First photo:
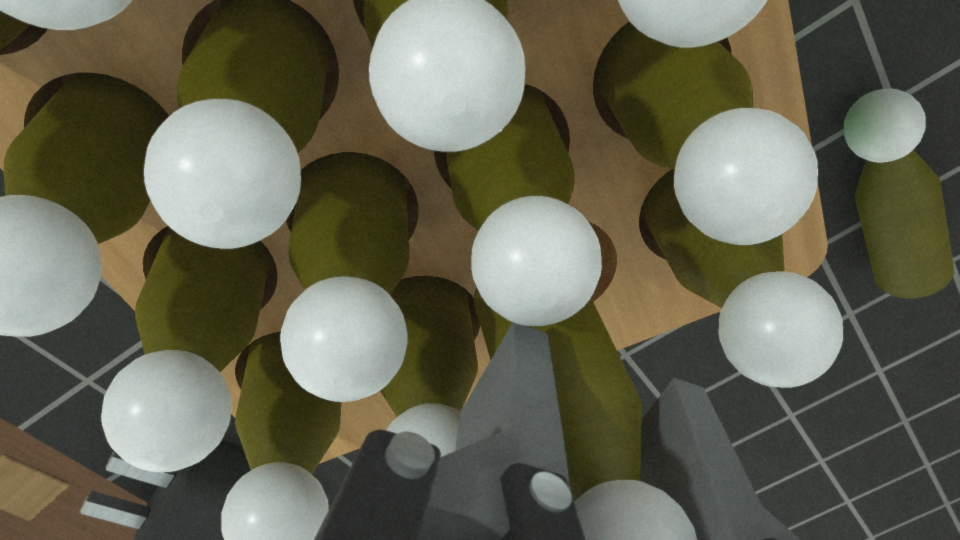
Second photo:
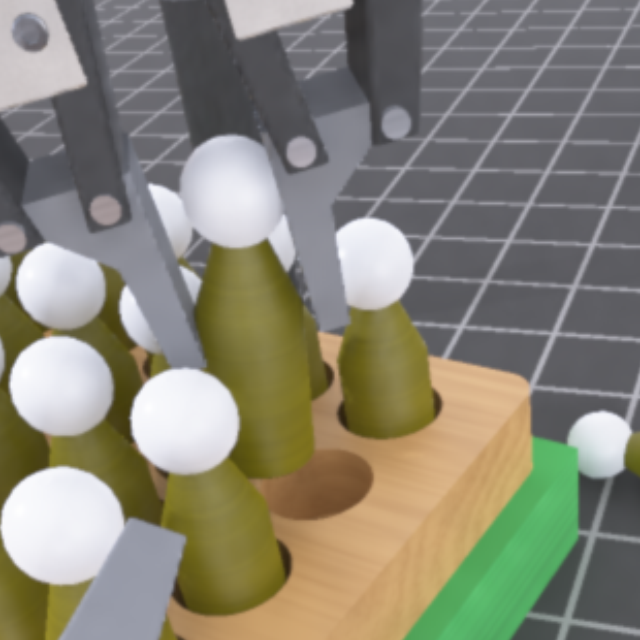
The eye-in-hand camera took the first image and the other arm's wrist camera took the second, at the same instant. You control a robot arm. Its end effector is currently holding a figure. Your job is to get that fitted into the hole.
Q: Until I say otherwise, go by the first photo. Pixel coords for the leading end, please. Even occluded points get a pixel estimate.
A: (526, 290)
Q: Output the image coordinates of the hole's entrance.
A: (557, 269)
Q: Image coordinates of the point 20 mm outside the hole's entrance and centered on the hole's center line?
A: (579, 336)
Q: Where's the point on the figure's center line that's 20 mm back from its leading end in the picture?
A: (557, 370)
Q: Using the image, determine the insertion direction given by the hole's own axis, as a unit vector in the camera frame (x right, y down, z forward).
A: [-0.11, -0.58, 0.81]
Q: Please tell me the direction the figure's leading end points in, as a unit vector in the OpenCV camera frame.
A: [-0.19, -0.61, 0.77]
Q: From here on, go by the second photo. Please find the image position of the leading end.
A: (265, 451)
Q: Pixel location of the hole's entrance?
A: (316, 483)
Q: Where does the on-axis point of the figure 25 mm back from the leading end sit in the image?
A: (252, 338)
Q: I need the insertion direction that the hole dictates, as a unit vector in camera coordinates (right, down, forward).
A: [0.11, 0.74, 0.66]
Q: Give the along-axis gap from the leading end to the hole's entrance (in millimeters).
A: 10.4 mm
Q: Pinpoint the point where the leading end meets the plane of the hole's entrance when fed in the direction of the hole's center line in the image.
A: (276, 492)
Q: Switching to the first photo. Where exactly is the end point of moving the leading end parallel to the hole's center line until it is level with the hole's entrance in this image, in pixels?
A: (518, 257)
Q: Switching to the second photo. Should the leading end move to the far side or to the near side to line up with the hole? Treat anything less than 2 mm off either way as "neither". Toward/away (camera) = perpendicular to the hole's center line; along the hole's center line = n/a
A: neither
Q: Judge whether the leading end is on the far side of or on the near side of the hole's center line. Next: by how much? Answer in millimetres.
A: near side, 0.1 mm
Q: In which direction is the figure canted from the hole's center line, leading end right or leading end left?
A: left
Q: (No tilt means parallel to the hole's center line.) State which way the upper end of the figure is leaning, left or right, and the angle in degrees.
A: Right, 6 degrees
